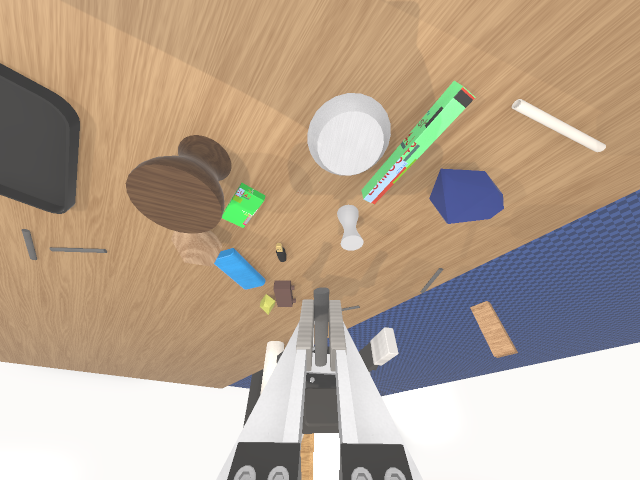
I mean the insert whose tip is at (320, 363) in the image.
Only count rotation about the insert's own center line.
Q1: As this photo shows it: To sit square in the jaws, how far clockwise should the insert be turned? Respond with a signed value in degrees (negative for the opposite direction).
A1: 8
